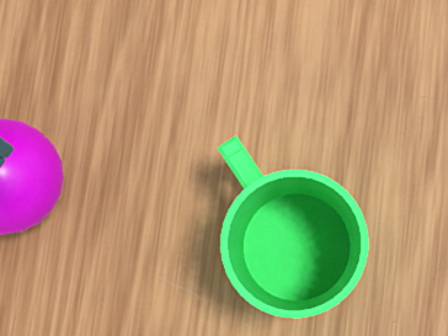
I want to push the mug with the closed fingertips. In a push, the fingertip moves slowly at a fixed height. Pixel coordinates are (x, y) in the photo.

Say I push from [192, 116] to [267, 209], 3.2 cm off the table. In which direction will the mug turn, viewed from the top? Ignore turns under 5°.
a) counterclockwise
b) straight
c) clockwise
b
